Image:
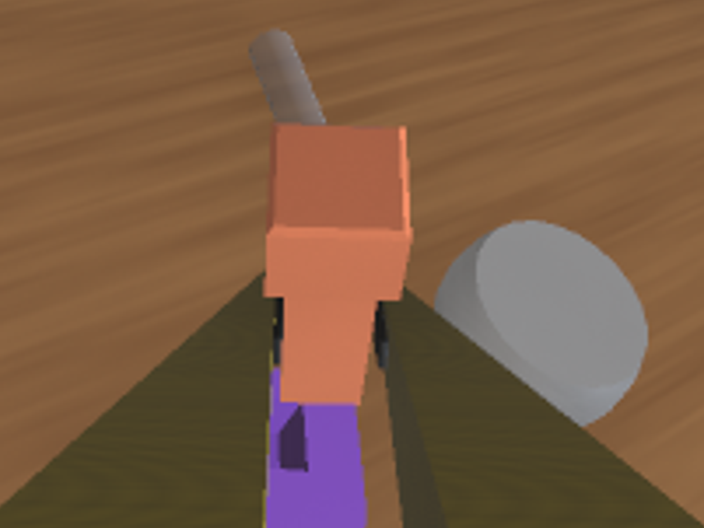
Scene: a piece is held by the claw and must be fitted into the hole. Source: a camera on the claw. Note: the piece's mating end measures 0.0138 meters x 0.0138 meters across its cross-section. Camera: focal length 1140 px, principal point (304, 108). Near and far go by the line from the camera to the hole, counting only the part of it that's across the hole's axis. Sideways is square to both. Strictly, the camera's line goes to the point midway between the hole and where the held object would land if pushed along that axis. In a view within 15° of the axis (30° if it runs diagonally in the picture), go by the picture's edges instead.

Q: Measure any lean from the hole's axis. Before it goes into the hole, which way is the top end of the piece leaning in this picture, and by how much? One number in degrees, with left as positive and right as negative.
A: 14°
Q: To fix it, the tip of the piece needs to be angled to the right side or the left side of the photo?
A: It needs to be angled to the left side.
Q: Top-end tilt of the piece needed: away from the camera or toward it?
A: The top end needs tilting 13° away from the camera.
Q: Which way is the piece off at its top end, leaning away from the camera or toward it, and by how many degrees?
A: Toward the camera, 13°
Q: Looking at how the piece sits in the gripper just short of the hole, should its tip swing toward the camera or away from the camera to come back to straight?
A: Its tip should swing 13° toward the camera.
